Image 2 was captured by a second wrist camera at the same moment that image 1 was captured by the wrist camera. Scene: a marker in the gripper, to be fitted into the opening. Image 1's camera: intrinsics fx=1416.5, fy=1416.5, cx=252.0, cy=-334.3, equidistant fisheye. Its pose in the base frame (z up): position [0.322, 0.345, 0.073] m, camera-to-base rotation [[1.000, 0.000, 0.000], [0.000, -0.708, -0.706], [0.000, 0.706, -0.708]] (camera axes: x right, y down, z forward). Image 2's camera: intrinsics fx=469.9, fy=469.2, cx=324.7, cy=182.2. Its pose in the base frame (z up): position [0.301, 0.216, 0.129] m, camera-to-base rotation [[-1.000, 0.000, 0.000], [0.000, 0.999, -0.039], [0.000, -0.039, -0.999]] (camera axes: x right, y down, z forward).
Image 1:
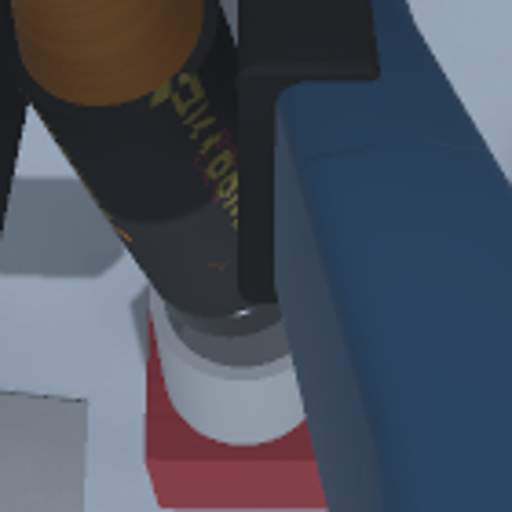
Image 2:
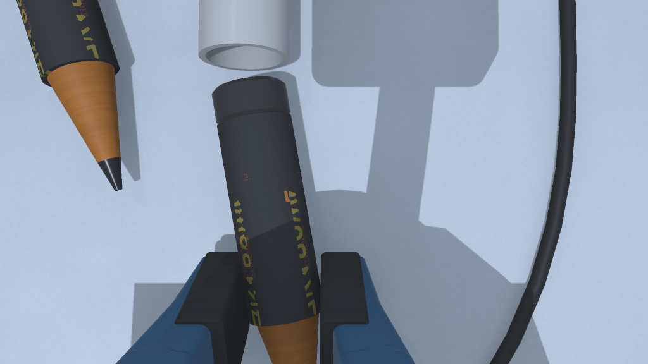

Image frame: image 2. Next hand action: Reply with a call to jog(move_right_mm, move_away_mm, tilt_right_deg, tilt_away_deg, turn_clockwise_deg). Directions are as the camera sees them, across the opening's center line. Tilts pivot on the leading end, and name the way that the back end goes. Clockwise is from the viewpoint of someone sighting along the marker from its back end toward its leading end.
jog(-1.0, -0.9, -10, 2, 0)
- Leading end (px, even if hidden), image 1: (234,266)
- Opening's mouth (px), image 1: (242,294)
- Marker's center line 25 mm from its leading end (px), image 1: (189,180)
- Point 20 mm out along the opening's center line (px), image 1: (241,233)
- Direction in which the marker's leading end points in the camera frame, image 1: [0.17, 0.70, 0.69]
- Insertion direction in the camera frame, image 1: [0.00, 0.71, 0.71]
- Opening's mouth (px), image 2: (244,58)
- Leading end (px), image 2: (248,86)
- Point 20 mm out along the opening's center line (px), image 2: (244,138)
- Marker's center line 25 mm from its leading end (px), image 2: (265,184)
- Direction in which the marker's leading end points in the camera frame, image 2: [-0.17, -0.98, 0.04]
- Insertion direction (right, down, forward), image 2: [0.00, -1.00, 0.04]
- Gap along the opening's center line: 6.8 mm
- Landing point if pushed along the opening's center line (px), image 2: (248,59)
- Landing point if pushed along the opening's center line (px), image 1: (235,285)
